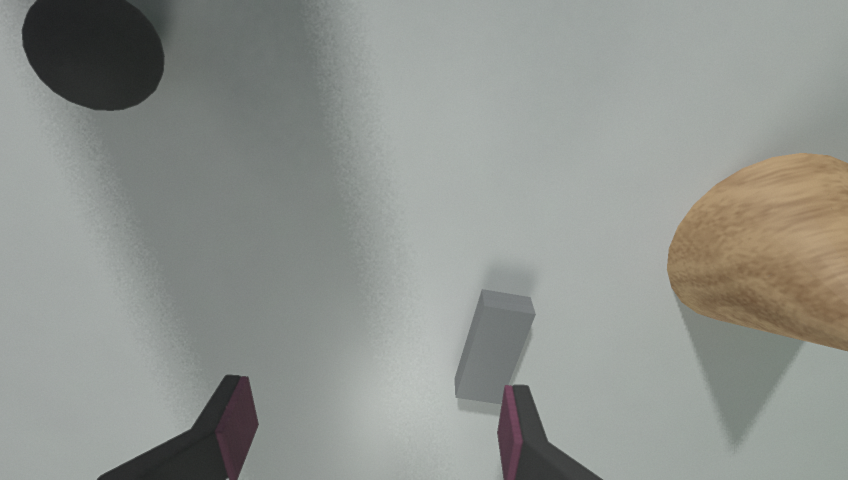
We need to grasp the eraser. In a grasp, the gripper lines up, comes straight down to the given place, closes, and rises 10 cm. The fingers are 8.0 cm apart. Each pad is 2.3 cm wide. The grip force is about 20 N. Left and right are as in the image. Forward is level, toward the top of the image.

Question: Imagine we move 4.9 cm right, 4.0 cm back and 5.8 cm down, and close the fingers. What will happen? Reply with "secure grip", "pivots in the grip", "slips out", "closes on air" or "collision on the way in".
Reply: secure grip

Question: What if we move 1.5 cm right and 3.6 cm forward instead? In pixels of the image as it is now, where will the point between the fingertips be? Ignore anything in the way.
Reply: (423, 318)

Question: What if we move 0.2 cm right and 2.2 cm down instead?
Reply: (388, 357)
